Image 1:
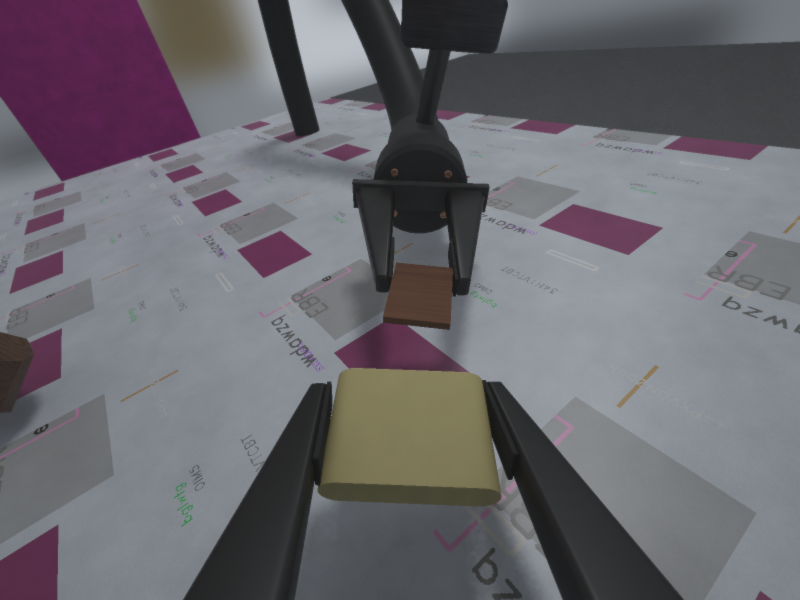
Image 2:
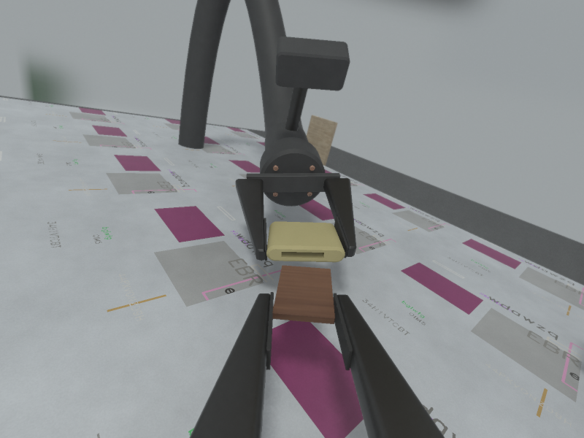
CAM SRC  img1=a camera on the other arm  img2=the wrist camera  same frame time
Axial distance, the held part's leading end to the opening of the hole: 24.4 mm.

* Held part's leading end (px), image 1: (416,323)
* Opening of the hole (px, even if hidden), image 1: (416,376)
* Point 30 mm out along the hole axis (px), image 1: (416,321)
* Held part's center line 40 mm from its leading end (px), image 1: (424,268)
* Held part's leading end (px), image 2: (305,269)
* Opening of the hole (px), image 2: (302,254)
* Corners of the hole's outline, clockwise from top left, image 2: (281,251), (324,252), (323,258), (281,257)
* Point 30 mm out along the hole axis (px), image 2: (305,281)
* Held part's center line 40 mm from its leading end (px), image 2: (303,318)
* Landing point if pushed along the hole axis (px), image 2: (303,249)
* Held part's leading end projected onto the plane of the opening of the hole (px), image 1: (416,369)
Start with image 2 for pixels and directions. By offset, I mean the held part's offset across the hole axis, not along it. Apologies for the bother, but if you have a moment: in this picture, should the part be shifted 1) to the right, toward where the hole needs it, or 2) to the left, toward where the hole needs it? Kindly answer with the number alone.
2
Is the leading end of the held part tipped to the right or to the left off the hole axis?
Right
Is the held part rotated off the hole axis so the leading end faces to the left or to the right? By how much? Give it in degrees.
Right, 6 deg
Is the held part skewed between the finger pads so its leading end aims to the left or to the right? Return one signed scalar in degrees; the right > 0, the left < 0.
+6
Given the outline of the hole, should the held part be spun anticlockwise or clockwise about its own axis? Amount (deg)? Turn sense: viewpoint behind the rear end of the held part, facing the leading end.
0 deg
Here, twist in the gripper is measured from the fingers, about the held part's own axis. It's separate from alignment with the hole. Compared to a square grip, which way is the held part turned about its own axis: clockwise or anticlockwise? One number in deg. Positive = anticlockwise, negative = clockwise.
0
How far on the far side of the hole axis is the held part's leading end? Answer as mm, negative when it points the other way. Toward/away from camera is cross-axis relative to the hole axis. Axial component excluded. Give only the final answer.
-4.0
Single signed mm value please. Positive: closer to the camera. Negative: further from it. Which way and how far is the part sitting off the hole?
4.0
